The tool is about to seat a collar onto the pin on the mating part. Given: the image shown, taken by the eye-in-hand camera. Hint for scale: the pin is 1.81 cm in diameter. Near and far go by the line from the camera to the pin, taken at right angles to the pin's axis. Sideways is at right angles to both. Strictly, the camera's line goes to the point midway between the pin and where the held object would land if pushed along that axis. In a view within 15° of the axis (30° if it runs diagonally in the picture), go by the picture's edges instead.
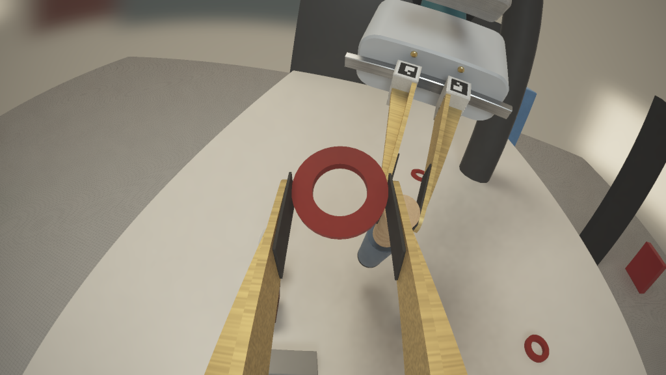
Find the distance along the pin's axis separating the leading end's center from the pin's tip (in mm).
27 mm
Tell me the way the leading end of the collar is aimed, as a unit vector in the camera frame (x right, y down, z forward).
[0.04, 0.36, 0.93]
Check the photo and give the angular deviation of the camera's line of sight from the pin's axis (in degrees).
20°
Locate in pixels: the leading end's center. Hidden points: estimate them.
x=340, y=193
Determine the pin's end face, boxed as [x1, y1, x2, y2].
[384, 194, 420, 229]
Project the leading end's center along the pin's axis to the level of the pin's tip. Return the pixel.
x=339, y=211
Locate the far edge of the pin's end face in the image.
x=407, y=195
